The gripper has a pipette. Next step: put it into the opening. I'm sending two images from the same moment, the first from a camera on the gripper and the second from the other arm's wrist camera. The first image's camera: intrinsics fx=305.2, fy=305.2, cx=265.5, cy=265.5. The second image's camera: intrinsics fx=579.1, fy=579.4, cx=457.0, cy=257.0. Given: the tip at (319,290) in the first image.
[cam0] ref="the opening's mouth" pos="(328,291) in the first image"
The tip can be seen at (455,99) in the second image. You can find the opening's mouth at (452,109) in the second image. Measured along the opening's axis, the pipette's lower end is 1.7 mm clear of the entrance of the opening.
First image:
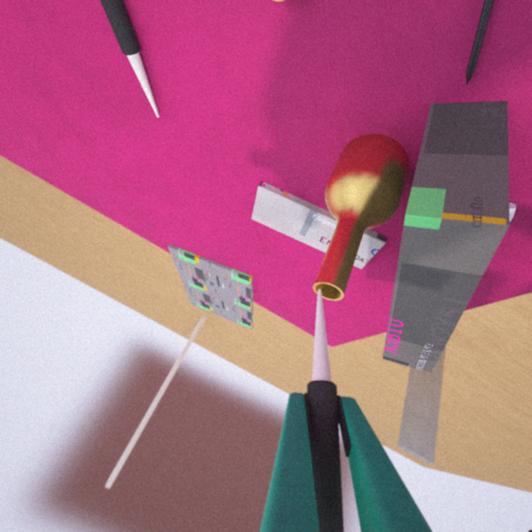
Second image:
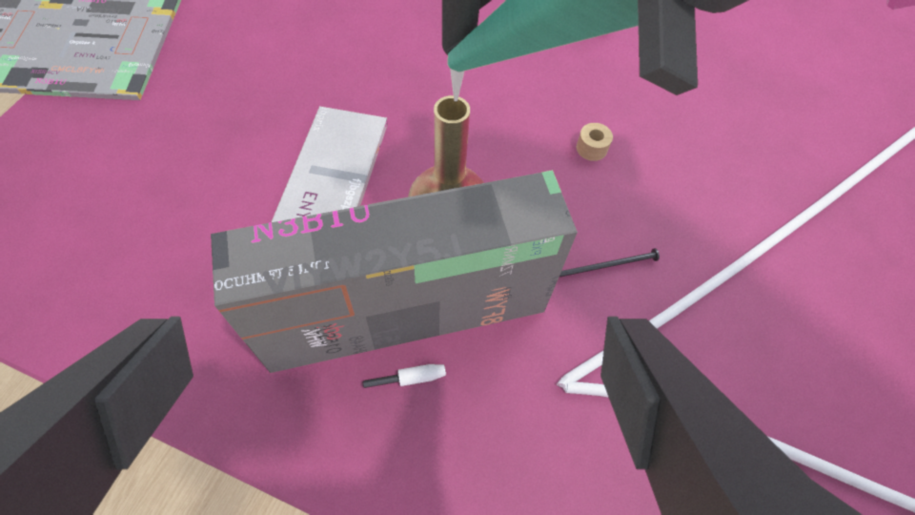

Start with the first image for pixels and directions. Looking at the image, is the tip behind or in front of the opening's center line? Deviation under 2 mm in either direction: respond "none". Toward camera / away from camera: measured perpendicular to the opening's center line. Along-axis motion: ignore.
none
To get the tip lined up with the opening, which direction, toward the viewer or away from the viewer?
Away
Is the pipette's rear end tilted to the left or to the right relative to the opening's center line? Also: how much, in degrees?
Right, 19°
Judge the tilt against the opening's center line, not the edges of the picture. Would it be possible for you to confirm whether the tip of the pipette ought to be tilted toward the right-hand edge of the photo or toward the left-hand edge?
It ought to be tilted toward the right-hand edge.
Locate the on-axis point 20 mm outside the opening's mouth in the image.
(315,328)
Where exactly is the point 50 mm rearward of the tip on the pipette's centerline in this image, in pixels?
(322,403)
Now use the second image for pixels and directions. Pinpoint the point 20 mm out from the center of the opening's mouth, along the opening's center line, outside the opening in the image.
(453,73)
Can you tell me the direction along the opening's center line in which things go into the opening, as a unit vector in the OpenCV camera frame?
[-0.03, 0.48, 0.88]
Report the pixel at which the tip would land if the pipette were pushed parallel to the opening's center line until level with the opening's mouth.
(455,102)
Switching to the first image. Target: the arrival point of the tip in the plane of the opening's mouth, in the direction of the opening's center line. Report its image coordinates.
(320,287)
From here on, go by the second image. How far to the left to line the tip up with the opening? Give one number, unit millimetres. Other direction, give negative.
1.5
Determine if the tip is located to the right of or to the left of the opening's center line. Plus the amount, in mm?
Right, 1.5 mm
